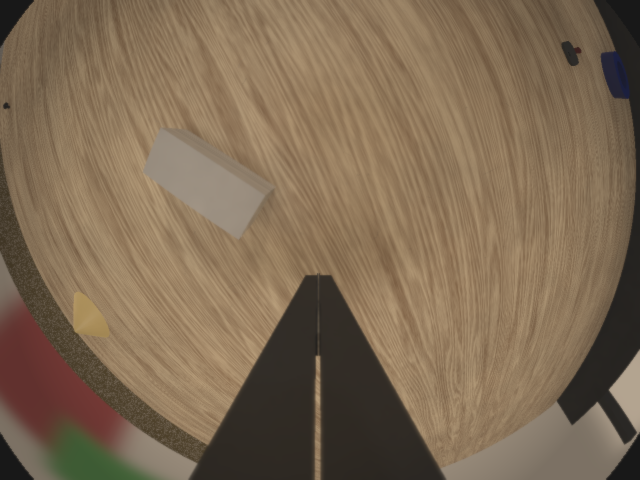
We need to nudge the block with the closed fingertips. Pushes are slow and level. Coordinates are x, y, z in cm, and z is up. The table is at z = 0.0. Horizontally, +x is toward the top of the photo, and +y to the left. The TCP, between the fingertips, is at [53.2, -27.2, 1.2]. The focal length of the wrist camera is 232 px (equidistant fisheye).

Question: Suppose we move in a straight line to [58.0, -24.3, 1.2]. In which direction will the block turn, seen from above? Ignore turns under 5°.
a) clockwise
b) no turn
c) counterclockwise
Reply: c

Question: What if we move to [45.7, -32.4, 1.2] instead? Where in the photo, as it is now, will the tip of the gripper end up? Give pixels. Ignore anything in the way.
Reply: [390, 368]
